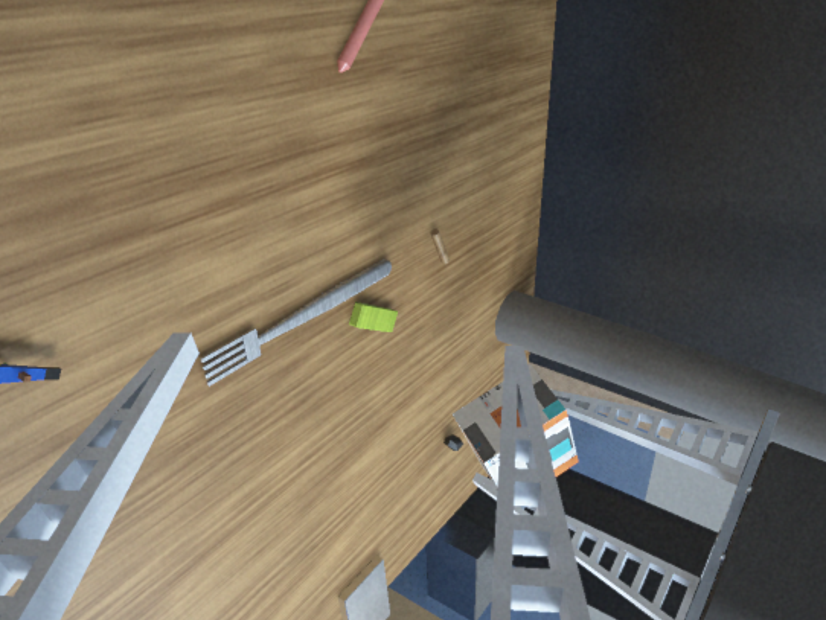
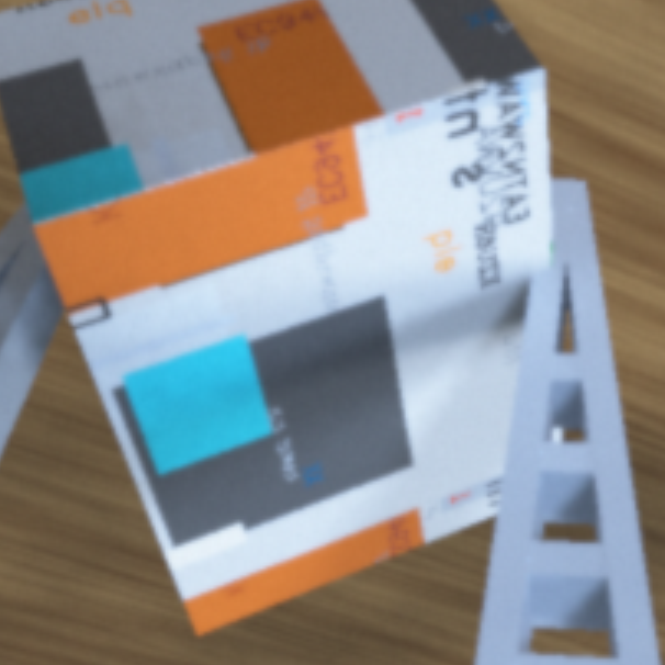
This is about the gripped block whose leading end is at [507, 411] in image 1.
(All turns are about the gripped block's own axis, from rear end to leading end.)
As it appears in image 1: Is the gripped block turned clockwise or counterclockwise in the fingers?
Clockwise
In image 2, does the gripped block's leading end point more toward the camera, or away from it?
Away
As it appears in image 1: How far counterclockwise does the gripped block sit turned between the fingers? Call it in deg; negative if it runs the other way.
-30
